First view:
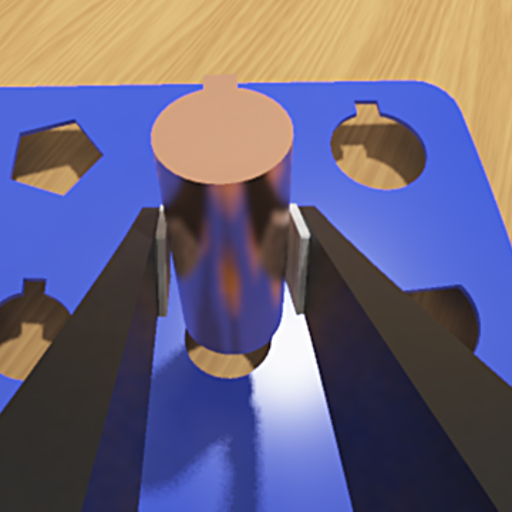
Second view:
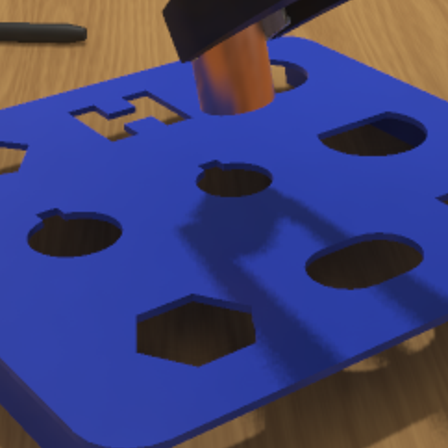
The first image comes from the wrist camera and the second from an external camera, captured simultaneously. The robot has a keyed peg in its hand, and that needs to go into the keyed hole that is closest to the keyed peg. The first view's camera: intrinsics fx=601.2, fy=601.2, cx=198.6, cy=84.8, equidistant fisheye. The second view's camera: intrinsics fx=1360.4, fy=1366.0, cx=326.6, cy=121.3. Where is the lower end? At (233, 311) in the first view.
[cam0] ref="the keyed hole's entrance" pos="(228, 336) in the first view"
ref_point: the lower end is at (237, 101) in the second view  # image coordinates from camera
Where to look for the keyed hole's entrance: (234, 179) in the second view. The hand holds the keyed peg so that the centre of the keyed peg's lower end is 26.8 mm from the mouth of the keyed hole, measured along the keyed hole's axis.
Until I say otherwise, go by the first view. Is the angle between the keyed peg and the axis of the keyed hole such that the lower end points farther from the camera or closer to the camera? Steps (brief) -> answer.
Lower end at (233, 311)
50 mm back along its center line: (223, 149)
If it were straight, that would be at (248, 178)
The difference has a component of 27.9 px farther from the camera
At about 5.1 px/mm, that's 27.9 / 5.1 = 5.5 mm
Its rear end leans asin(5.5 / 50) = 6° that way, so its lower end points closer to the camera
So: closer
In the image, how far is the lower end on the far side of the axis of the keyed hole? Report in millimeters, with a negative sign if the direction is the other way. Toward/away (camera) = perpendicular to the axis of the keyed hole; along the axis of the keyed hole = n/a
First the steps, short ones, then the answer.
The first view: lower end at (233, 311), keyed hole at (228, 336)
The second view: lower end at (237, 101), keyed hole at (234, 179)
Let g be the gap along the axis, d the offset away from the first view's camera, and s the offset to the right in the first view
s ≈ 0.3 mm
In the first view it looks 5.8 mm out along the axis: 0.36 g + 0.93 d = 5.8
In the second view it looks 22.4 mm out along the axis: 0.9 g + 0.4 d + 0.18 s = 22.4
Solving: g = 26.6 mm, d = -4.1 mm
So: -4.1
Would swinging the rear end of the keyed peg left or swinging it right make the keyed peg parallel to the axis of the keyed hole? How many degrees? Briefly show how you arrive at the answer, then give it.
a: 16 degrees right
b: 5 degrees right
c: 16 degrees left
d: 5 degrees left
Lower end at (233, 311)
50 mm back along its center line: (223, 149)
If it were straight, that would be at (248, 178)
The difference has a component of 28.8 px left
At about 6.46 px/mm, that's 28.8 / 6.46 = 4.5 mm
Its rear end leans asin(4.5 / 50) = 5° that way, so its lower end points right
So: b
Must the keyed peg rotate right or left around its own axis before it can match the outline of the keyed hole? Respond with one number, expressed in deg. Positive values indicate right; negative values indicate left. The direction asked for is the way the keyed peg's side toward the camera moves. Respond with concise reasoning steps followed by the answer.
Across its lower end, its midline runs from (183, 312) to (282, 308)
Matched to the keyed hole, that would run from (183, 313) to (282, 307)
So it's rolled about 1° left
So: +1
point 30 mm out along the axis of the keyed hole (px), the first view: (234, 288)
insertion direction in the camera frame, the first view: [0.00, 0.71, 0.71]
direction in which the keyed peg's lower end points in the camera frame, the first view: [0.07, 0.79, 0.61]
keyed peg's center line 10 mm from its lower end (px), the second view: (231, 68)
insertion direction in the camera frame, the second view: [0.01, 0.91, 0.41]
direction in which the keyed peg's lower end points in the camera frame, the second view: [0.14, 0.92, 0.35]
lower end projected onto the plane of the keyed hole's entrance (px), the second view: (241, 184)
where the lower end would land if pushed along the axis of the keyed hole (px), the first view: (228, 351)
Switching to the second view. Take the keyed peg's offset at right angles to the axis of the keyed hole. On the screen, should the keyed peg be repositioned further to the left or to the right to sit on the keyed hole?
It should be repositioned further to the left.
